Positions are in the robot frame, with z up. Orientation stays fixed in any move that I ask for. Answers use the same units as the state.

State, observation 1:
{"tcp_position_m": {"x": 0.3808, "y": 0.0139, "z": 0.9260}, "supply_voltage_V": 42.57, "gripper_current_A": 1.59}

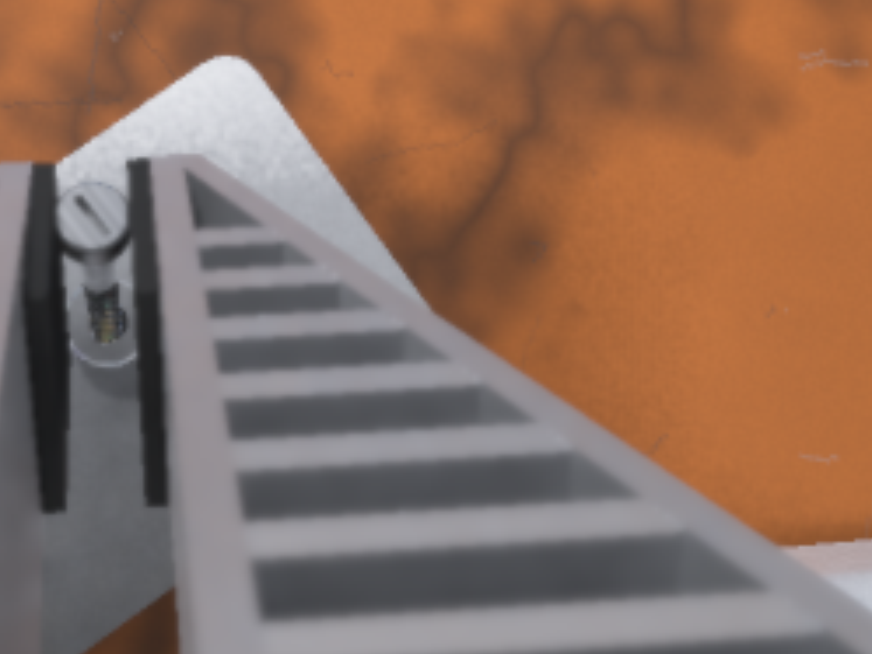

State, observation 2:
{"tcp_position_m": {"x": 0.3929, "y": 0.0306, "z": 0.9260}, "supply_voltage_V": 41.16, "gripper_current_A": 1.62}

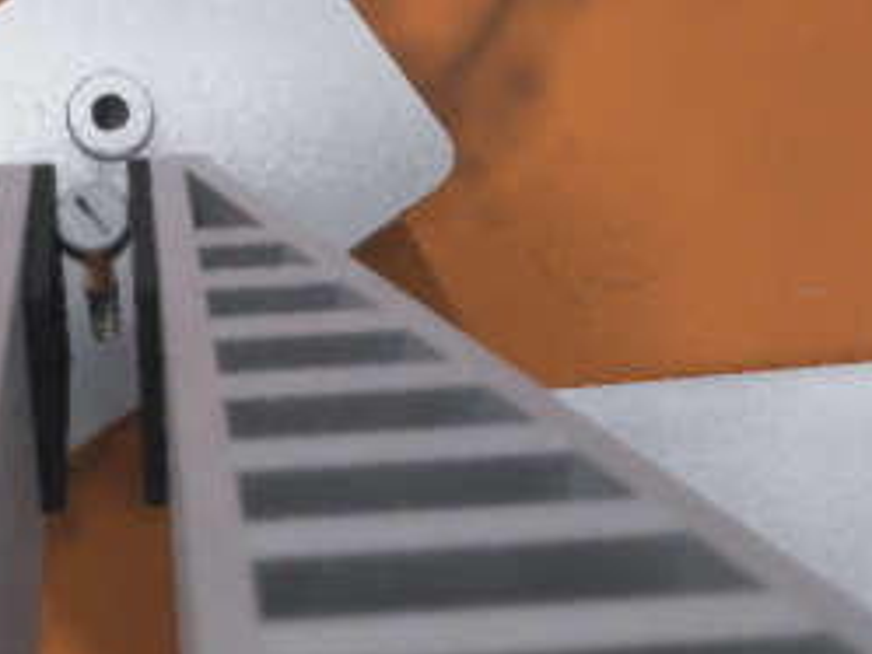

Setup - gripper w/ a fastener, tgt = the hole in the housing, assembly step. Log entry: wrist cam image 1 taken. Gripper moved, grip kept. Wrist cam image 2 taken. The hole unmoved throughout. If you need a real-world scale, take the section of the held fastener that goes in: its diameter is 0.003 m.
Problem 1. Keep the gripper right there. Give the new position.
{"x": 0.3929, "y": 0.0306, "z": 0.9260}
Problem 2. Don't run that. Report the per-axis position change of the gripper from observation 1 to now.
{"x": 0.0121, "y": 0.0167, "z": 0.0000}
